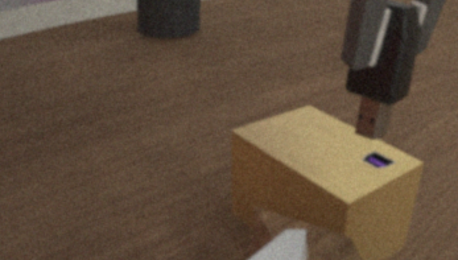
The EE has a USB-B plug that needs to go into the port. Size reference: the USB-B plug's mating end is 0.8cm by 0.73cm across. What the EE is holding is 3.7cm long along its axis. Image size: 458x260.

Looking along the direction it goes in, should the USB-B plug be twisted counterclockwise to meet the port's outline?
No.

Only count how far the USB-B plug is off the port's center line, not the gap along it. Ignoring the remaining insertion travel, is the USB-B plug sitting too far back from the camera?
No.

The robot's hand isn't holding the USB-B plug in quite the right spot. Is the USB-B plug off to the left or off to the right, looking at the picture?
It's off to the left.

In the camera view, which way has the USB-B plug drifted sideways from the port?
To the left

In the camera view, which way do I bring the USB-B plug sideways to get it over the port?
To the right

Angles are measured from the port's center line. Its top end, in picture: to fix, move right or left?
left

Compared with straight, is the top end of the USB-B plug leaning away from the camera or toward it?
Away

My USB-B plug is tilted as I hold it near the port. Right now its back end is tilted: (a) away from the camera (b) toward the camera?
a

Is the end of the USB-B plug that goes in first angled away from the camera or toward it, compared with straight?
toward
